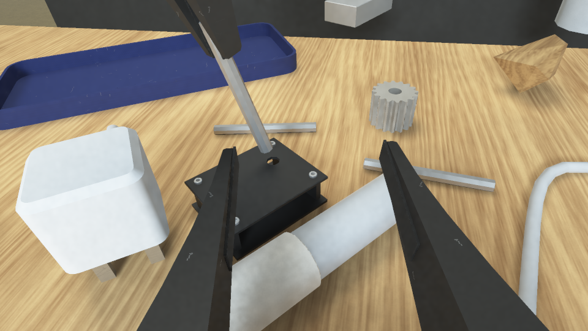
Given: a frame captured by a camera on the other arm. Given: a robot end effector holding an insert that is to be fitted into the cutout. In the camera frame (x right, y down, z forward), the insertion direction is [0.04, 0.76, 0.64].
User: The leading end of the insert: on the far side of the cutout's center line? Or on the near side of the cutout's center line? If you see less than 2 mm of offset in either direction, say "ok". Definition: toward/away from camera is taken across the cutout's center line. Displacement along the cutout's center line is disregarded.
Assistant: ok
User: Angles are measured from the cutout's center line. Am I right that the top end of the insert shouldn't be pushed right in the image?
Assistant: No
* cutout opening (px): x=273, y=160
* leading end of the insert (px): x=266, y=149
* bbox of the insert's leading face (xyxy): [261, 145, 272, 153]
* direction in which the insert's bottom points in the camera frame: [0.30, 0.71, 0.64]
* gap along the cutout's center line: 8.2 mm
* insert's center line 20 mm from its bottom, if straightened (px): x=263, y=117
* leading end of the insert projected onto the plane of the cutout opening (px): x=268, y=161
